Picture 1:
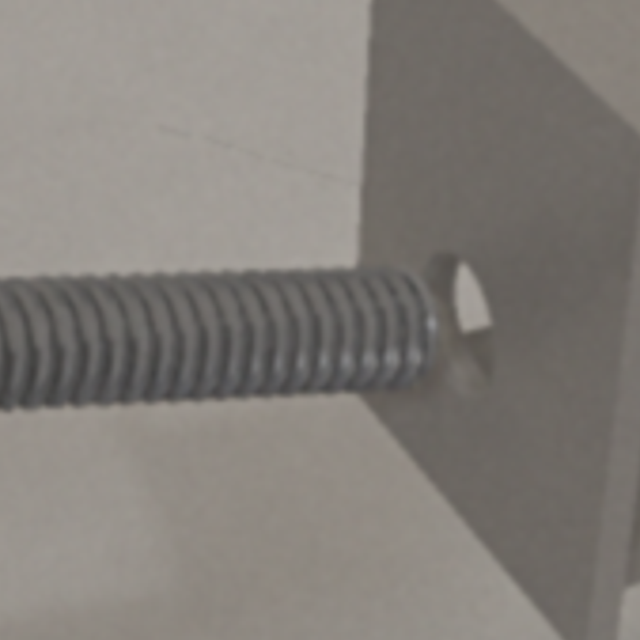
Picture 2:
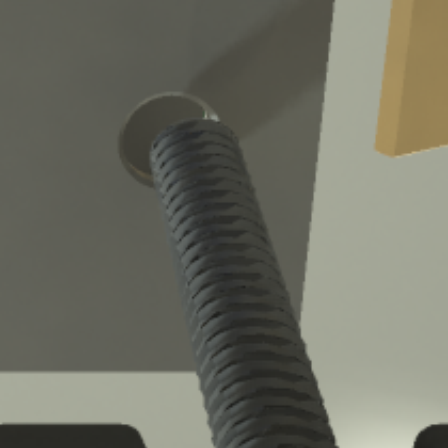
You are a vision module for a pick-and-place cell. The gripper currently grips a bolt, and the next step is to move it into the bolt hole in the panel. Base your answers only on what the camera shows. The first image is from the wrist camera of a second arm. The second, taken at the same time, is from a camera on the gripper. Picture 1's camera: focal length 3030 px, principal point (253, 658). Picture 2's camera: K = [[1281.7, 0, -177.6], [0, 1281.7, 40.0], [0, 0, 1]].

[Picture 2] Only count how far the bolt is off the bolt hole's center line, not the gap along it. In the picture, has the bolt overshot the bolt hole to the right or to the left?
It has overshot to the right.

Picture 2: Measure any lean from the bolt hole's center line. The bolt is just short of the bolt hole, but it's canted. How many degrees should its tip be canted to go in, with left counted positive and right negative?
+5°

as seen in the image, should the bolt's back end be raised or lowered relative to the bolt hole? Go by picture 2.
it should be raised.

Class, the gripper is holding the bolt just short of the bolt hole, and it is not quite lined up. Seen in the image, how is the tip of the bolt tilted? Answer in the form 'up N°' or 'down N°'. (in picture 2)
up 16°

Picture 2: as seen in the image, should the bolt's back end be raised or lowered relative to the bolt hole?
it should be raised.
